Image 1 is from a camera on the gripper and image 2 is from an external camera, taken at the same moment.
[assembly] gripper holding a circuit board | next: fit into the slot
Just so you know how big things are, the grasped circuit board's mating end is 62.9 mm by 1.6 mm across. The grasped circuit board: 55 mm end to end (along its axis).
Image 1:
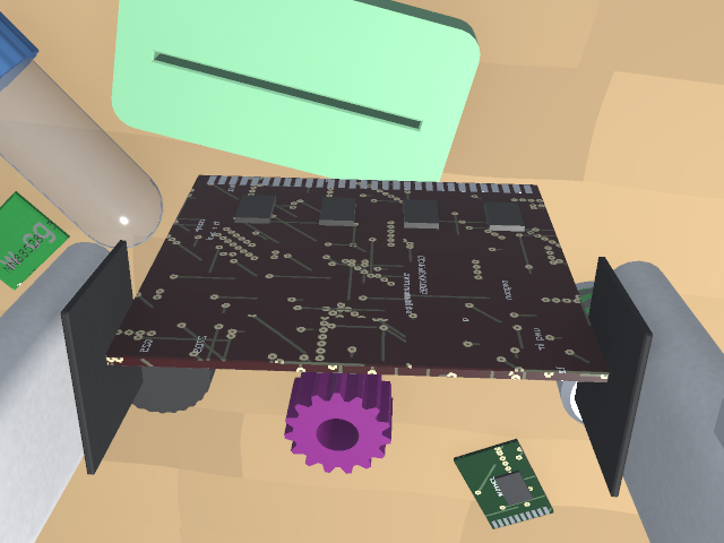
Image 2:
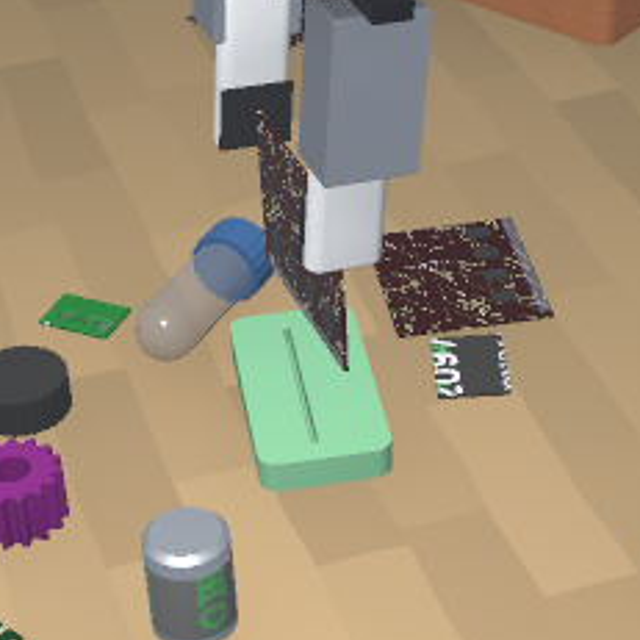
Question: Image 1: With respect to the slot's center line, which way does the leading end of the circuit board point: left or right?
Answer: left
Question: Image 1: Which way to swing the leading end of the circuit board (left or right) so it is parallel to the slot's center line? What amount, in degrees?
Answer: right, 1.7°
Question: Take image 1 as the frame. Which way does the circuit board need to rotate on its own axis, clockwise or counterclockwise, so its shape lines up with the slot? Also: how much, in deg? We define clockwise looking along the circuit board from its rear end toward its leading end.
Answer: clockwise, 13.1°
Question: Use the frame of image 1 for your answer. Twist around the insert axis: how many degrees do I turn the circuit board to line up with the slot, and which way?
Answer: 13.1°, clockwise
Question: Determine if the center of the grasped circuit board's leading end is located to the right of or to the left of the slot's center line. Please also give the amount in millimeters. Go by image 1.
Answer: right, 20.8 mm
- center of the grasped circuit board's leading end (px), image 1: (367, 183)
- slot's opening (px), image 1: (288, 91)
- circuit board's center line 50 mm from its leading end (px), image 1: (356, 347)
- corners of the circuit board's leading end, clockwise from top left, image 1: (204, 174), (531, 184), (529, 191), (205, 182)
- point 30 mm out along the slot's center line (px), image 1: (266, 138)
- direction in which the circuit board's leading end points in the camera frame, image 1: [0.04, -0.52, 0.85]
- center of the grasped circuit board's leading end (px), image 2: (306, 313)
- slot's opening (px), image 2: (300, 381)
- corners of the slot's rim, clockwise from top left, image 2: (283, 328), (289, 327), (318, 439), (311, 440)
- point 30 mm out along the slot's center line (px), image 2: (295, 305)
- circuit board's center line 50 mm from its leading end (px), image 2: (297, 174)
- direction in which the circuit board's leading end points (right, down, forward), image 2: [0.03, 0.79, 0.61]
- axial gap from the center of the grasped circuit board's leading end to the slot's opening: 41.2 mm
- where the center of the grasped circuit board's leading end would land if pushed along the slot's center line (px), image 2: (313, 420)
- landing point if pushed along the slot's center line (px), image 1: (376, 110)
